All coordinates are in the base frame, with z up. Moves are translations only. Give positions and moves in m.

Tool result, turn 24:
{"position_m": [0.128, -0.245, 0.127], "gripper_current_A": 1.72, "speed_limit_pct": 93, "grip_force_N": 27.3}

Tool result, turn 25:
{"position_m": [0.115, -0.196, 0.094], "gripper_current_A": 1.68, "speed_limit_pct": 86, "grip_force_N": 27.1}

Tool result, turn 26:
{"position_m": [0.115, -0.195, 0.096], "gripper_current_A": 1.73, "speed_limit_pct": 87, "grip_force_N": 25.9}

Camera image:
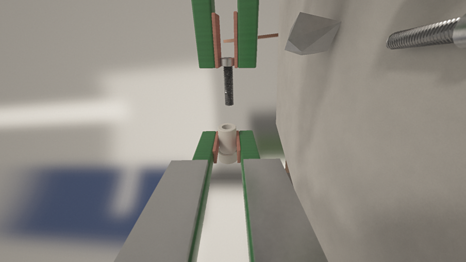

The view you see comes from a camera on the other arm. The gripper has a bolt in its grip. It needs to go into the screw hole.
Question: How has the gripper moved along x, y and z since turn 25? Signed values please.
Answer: [0.000, 0.001, 0.002]
